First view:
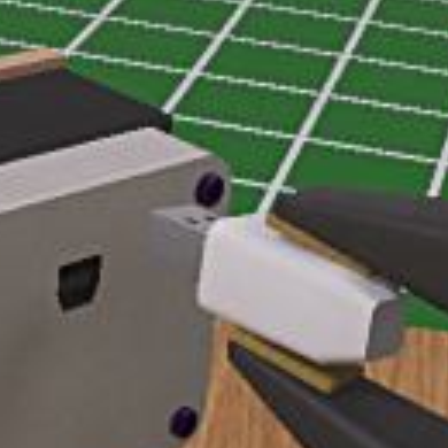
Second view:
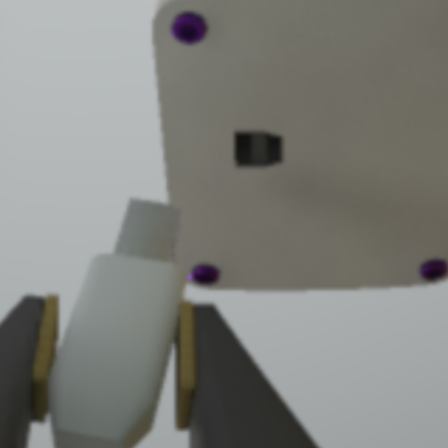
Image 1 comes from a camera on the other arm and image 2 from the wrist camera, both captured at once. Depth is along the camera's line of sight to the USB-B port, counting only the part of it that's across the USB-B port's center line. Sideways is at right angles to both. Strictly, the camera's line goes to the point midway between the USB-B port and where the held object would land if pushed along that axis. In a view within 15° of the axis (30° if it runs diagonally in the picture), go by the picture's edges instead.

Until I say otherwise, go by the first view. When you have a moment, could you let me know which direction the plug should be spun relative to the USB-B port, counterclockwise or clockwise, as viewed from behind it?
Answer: Counterclockwise
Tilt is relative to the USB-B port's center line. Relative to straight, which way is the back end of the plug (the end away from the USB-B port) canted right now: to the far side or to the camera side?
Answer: Camera side
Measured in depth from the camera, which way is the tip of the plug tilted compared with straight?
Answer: Away from the camera
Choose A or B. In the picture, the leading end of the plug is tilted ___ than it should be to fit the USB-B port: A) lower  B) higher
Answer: A
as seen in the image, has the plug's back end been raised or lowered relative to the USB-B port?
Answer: it's been raised.
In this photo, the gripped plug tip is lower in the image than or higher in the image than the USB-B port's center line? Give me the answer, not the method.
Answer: higher
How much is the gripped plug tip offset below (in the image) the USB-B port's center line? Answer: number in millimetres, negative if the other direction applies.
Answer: -11.9
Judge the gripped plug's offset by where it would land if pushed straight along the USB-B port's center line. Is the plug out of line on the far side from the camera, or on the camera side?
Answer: On the camera side, 6.7 mm.
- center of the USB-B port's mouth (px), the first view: (79, 283)
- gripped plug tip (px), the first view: (166, 232)
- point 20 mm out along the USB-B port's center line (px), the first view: (177, 336)
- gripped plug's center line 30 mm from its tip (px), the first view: (333, 305)
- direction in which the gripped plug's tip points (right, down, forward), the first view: [-0.67, -0.27, 0.69]
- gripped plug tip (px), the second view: (155, 218)
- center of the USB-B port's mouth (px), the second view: (258, 150)
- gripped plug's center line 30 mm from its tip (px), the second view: (105, 389)
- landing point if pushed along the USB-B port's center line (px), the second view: (169, 146)
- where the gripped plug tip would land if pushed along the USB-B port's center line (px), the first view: (89, 195)
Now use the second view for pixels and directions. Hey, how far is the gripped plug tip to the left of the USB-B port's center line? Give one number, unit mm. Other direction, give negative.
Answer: 13.6
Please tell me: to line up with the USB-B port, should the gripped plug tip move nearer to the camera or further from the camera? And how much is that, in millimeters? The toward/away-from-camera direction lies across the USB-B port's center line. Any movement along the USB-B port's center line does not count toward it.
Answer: nearer, 1.2 mm
